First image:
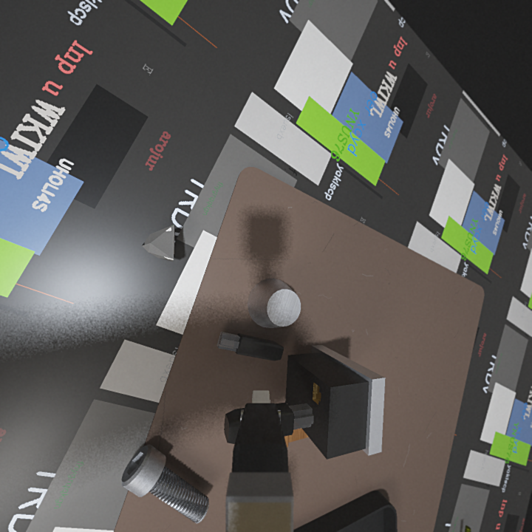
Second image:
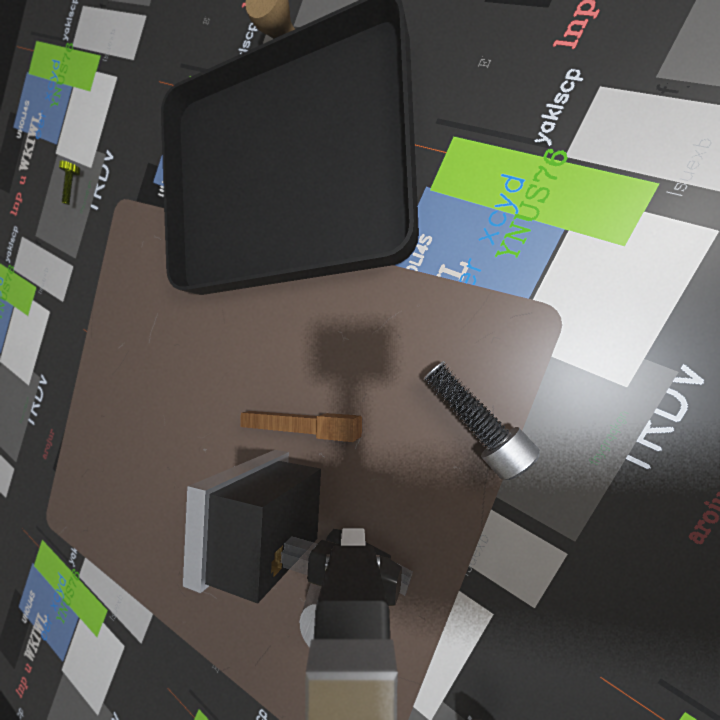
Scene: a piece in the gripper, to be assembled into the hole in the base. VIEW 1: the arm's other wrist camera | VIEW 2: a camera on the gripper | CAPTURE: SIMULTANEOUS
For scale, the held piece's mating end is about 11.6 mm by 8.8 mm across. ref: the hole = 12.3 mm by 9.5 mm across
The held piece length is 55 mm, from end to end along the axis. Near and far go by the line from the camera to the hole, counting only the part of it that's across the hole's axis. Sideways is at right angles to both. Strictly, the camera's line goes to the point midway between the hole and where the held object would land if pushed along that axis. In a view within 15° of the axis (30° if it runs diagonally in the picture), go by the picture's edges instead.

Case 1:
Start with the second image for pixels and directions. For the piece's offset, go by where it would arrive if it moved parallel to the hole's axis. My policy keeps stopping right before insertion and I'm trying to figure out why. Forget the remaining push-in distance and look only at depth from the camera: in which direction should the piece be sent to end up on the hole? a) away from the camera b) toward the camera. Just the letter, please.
a
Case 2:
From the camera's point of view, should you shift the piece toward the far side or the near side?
The far side
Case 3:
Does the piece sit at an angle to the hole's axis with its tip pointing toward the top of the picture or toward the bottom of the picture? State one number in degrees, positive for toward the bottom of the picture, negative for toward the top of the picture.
-1
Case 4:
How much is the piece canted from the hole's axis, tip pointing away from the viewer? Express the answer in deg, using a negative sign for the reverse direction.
-1
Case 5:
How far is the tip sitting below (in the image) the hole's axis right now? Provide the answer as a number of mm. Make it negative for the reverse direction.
-5.0
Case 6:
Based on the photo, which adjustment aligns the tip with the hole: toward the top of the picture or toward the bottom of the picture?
Down
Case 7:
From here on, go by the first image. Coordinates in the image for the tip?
[309, 414]
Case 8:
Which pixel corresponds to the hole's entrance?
[315, 393]
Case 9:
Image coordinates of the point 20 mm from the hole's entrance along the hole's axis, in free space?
[290, 397]
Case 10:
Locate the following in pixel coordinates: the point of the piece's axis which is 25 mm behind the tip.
[274, 420]
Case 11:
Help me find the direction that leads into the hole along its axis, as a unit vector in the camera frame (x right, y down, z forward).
[0.93, 0.06, 0.36]
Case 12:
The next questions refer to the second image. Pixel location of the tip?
[286, 551]
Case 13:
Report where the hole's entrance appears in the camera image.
[278, 561]
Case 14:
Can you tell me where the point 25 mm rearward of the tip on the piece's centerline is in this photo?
[334, 565]
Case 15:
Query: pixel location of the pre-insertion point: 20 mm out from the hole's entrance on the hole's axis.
[313, 571]
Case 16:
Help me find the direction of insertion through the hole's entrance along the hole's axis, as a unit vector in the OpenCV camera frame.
[-0.94, -0.06, 0.34]
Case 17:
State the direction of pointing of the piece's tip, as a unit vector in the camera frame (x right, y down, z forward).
[-0.94, -0.08, 0.33]
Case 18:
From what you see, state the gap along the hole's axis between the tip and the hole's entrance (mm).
8.1
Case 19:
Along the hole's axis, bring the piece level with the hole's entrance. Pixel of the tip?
[272, 547]
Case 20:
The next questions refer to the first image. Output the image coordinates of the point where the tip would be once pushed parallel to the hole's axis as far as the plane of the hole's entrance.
[319, 412]
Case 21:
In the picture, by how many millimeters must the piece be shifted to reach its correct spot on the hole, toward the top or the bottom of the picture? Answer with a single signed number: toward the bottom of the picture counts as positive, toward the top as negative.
-11.6 mm
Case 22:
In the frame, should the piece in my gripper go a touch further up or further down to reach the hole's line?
up
